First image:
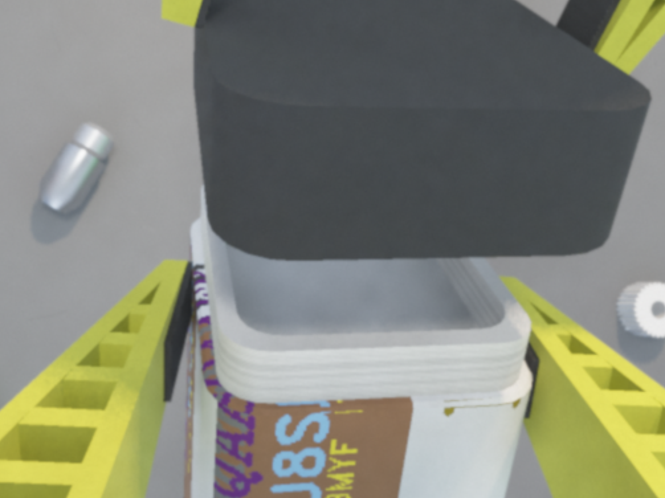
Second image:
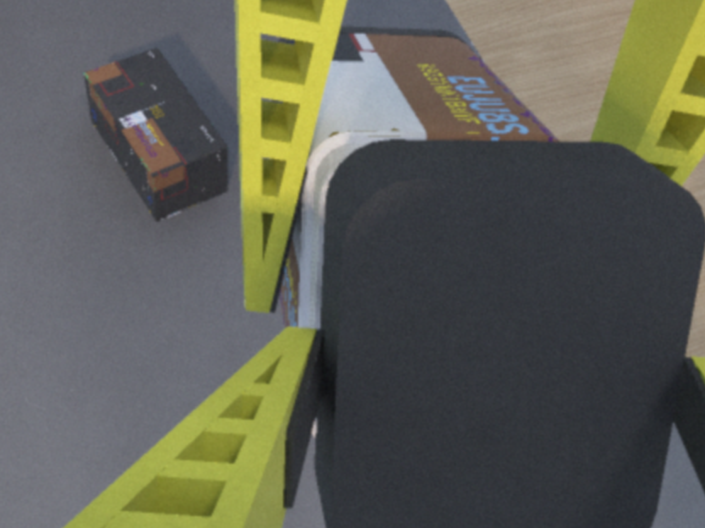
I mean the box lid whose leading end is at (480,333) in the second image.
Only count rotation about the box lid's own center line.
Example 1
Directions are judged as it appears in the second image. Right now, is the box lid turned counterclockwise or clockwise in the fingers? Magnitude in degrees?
0 deg
